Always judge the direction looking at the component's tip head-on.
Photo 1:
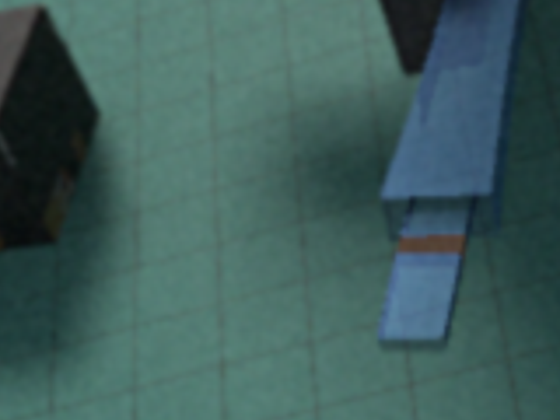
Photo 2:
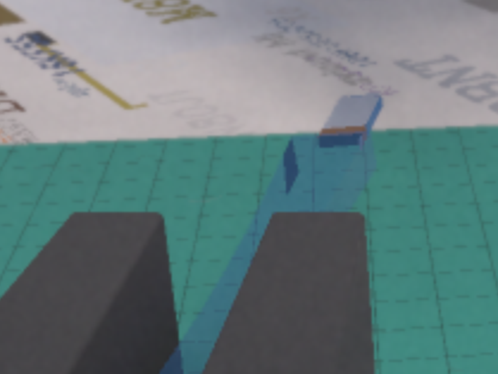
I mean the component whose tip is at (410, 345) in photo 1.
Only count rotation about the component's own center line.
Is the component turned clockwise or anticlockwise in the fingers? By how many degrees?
clockwise, 5.9°
